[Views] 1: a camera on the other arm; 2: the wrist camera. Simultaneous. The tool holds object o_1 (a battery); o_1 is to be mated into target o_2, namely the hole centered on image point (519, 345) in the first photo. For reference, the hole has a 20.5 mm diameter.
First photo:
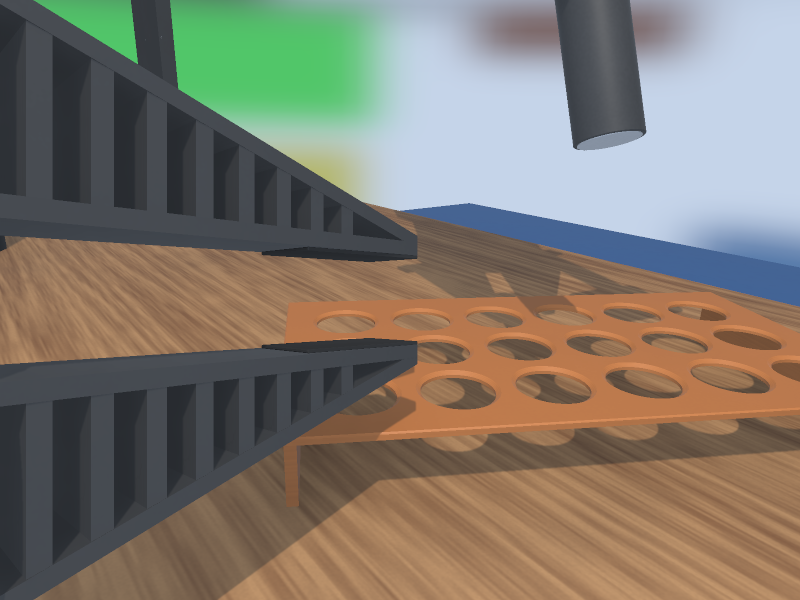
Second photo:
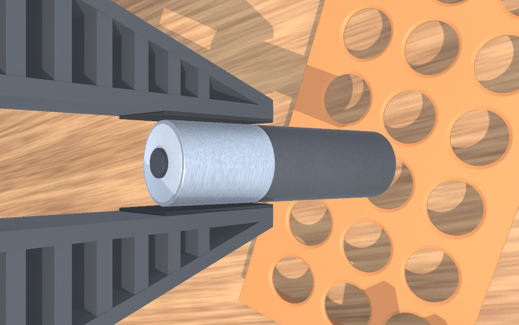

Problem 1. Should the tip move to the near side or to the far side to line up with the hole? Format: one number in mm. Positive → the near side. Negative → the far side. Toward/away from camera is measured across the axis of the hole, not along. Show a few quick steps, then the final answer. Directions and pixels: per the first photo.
The first photo: tip at (609, 141), hole at (519, 345)
The second photo: tip at (370, 164), hole at (386, 183)
Let g be the gap along the axis, d the offset away from the first photo's camera, and s the offset to the right in the first photo
s ≈ 18.4 mm
In the first photo it looks 56.0 mm out along the axis: 0.93 g + 0.38 d - 0.02 s = 56.0
In the second photo it looks -5.7 mm across the axis (down is positive): -0.75 d - 0.66 s = -5.7
Solving: g = 64.1 mm, d = -8.6 mm
Answer: -8.6
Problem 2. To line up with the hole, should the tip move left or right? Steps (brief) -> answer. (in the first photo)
Tip at (609, 141), hole at (519, 345)
Gap along the axis ≈ 64.4 mm
Pushed straight in, it lands at (579, 363)
Its miss has a component of 61.2 px right
Scale that way ≈ 3.34 px/mm
Offset = 61.2 / 3.34 = 18.3 mm
Answer: left
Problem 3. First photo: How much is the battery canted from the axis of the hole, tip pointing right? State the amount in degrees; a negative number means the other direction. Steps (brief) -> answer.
Tip at (609, 141)
30 mm back along its center line: (594, 28)
If it were straight, that would be at (625, 15)
The difference has a component of 28.5 px left
At about 4.13 px/mm, that's 28.5 / 4.13 = 6.9 mm
Its rear end leans asin(6.9 / 30) = 13° that way, so its tip points right
Answer: +13
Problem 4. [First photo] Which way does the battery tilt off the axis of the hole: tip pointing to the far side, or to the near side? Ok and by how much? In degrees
15° to the near side
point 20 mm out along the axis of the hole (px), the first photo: (525, 286)
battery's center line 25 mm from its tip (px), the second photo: (303, 163)
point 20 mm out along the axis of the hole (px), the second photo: (367, 184)
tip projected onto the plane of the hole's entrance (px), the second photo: (434, 164)
